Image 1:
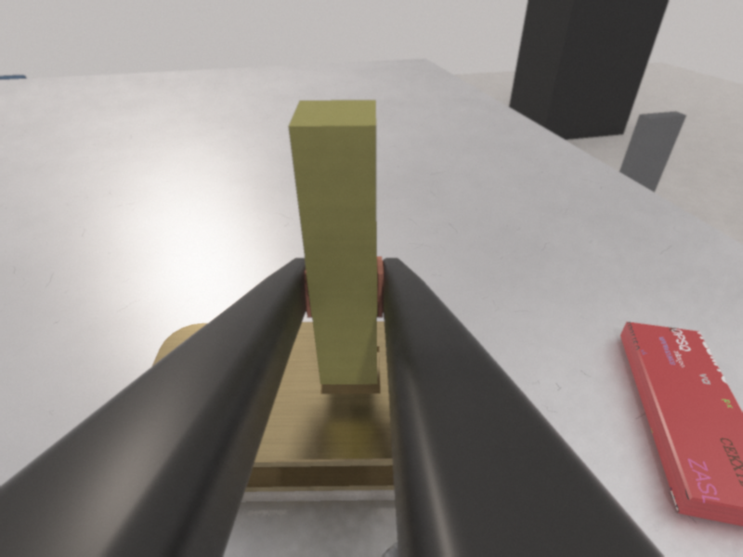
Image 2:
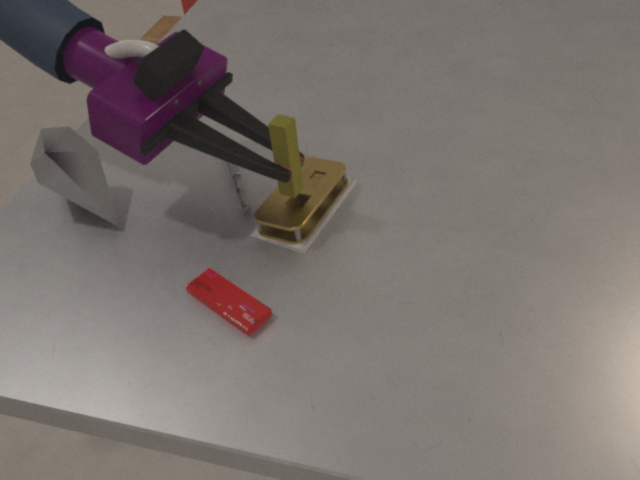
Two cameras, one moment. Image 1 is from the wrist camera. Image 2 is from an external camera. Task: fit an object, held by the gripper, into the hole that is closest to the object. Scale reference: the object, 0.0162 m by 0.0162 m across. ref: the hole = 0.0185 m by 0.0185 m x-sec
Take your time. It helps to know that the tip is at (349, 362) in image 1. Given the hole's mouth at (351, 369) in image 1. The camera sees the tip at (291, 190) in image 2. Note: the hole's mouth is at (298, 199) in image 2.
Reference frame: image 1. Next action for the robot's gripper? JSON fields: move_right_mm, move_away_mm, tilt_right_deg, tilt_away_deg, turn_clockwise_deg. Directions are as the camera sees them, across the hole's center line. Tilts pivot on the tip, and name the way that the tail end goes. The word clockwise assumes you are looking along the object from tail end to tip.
{"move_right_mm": 0.3, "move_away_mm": 4.7, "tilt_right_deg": 0, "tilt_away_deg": -4, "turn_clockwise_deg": -1}
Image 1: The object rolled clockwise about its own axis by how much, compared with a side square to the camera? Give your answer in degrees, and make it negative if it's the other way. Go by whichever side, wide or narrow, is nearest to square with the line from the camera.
5
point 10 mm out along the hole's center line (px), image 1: (350, 349)
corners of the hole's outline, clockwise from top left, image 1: (324, 346), (379, 346), (380, 393), (320, 394)
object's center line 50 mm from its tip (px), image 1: (341, 215)
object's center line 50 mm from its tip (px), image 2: (285, 144)
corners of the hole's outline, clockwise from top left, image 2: (294, 192), (311, 195), (301, 208), (284, 204)
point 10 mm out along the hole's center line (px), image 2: (296, 191)
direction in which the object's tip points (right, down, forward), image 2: [0.08, 0.72, 0.68]
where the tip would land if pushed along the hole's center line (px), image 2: (293, 198)
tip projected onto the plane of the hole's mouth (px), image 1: (350, 381)
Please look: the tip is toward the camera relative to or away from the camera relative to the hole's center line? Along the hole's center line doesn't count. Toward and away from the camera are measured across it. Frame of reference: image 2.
away
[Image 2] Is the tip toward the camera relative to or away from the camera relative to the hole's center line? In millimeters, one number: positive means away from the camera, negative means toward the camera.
2.9
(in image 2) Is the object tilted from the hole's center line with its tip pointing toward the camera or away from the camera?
away
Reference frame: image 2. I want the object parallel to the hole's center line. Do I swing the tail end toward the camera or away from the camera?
away
